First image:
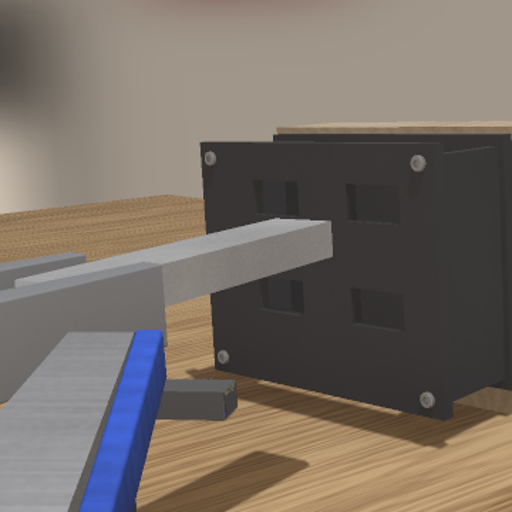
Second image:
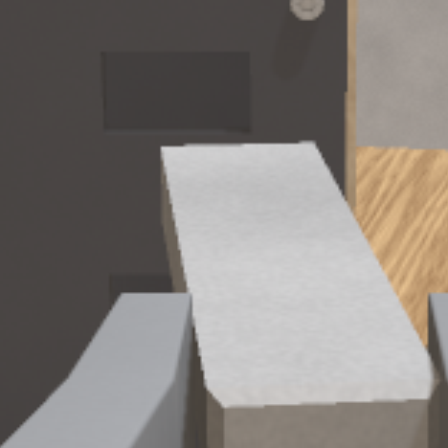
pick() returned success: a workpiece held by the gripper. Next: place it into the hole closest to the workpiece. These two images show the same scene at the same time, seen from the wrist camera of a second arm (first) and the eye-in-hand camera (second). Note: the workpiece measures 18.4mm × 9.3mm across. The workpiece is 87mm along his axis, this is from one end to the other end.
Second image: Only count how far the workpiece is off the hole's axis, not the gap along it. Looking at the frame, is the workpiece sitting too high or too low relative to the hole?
Too low

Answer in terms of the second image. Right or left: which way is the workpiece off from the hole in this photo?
It's off to the right.

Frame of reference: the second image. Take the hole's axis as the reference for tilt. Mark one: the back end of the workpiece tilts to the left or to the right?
right

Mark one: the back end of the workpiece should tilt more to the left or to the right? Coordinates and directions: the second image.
left

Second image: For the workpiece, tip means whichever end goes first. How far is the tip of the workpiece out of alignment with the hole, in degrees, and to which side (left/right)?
6.6 degrees, left
